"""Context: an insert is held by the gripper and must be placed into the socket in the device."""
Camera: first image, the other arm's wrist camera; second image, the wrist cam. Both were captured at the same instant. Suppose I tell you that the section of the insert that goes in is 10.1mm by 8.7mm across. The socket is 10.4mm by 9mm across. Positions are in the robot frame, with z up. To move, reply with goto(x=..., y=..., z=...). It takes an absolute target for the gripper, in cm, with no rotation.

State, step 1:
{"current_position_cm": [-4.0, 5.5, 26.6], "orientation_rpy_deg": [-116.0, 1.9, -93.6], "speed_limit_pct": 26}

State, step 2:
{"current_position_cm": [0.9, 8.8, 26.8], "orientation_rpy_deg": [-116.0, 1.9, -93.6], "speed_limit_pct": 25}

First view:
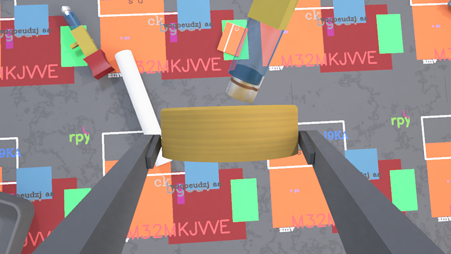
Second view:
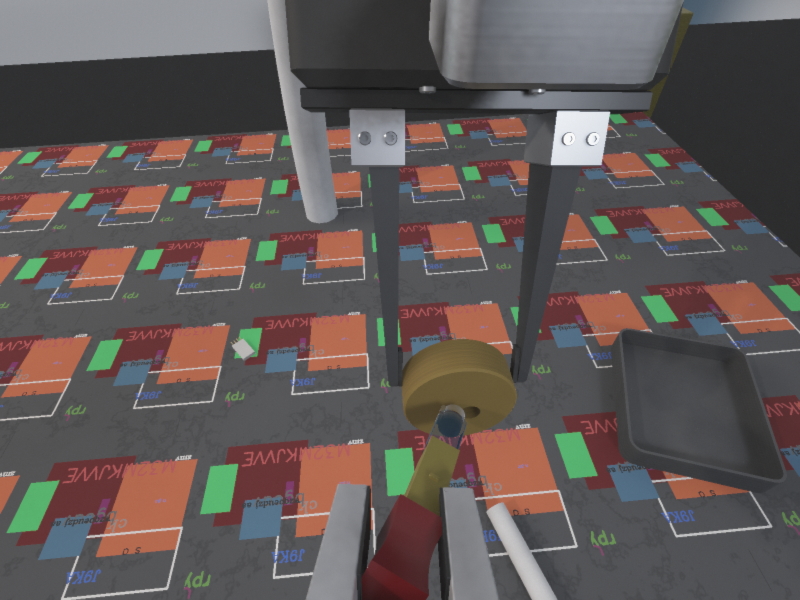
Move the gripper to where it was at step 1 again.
goto(x=-4.0, y=5.5, z=26.6)
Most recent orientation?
[-116.0, 1.9, -93.6]
